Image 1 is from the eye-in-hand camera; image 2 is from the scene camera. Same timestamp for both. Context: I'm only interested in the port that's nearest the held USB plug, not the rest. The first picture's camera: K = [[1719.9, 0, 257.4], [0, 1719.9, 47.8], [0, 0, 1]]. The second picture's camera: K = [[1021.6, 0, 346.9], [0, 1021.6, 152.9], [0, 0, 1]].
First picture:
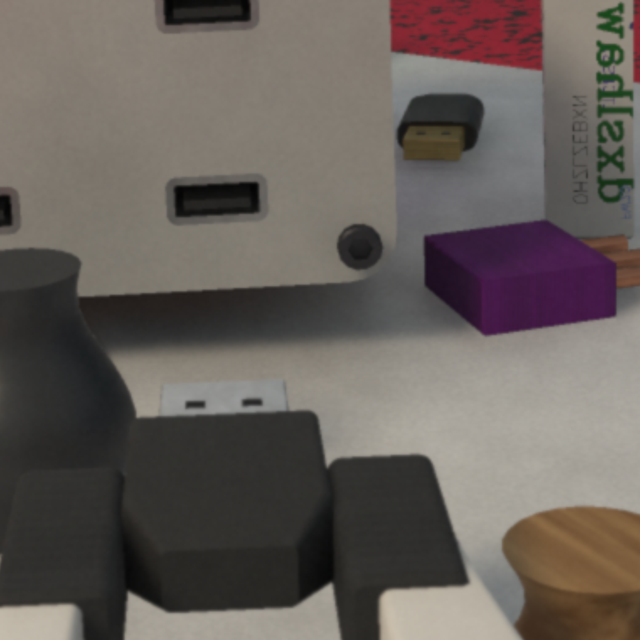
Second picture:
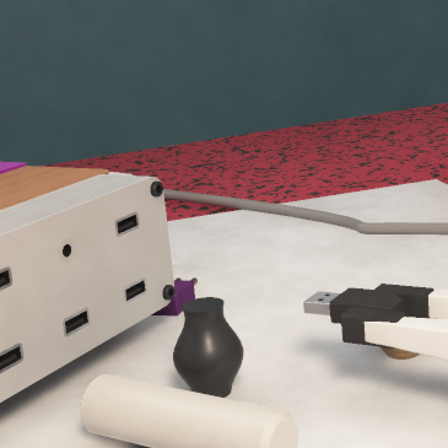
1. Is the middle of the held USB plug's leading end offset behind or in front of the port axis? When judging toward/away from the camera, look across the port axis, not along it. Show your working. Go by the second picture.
The second picture: leading end at [311, 302], port at [135, 290]
The first picture: leading end at [223, 402], port at [217, 199]
Let g be the gap along the axis, d the offset away from the second picture's camera, and s the offset downward in the second picture
s ≈ -2.7 mm
In the second picture it looks 63.9 mm out along the axis: 0.79 g + 0.61 d = 63.9
In the first picture it looks -0.1 mm across the axis (right is positive): 0.93 d - 0.38 s = -0.1
Solving: g = 81.8 mm, d = -1.2 mm
Answer: in front

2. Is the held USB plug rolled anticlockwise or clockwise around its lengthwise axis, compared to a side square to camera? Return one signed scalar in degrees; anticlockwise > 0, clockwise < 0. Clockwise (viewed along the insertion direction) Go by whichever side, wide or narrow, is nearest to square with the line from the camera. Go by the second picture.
22
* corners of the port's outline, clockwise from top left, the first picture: [173, 185], [258, 181], [260, 213], [175, 217]
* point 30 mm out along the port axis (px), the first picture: [219, 264]
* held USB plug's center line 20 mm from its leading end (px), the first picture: [226, 493]
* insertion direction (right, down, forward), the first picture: [-0.03, -0.19, 0.98]
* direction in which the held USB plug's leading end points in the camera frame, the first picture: [-0.03, -0.18, 0.98]
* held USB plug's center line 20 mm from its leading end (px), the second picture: [359, 306]
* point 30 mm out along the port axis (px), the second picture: [196, 297]
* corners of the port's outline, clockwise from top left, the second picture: [125, 289], [143, 279], [145, 290], [126, 301]
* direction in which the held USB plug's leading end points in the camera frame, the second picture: [-0.89, -0.02, 0.45]
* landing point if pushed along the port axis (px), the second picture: [134, 283]
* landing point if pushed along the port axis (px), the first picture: [215, 179]
